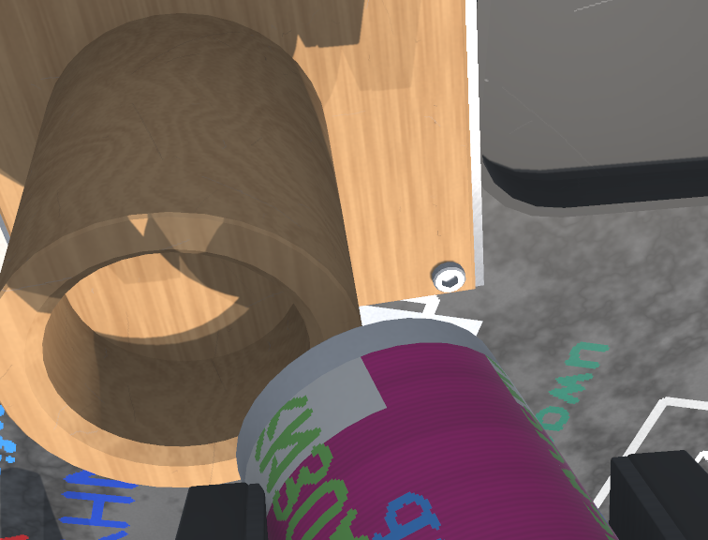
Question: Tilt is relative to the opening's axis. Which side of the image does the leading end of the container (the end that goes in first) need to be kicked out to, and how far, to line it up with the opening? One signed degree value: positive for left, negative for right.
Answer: -13.4°
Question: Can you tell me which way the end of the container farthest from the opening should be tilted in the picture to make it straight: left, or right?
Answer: Left
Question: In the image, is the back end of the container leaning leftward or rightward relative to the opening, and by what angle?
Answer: Rightward, 13.4°
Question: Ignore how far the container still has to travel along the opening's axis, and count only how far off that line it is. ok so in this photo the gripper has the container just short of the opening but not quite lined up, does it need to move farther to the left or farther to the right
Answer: farther to the left
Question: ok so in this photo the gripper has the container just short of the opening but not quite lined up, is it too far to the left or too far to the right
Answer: too far to the right
